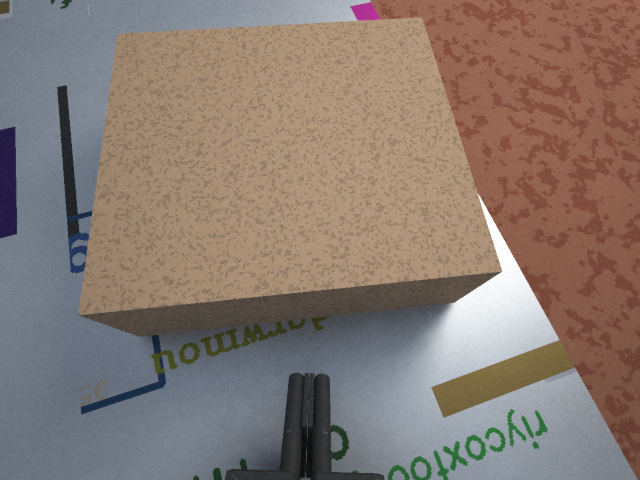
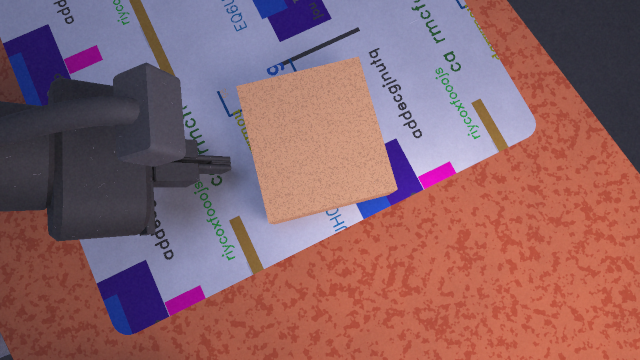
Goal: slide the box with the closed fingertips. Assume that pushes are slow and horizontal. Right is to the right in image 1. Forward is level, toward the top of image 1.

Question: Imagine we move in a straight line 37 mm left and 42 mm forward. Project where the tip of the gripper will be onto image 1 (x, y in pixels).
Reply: (204, 268)

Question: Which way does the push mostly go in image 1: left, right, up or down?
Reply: up

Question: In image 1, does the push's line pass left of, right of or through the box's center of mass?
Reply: Left of it

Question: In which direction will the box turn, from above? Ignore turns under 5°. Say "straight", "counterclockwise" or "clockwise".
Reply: clockwise
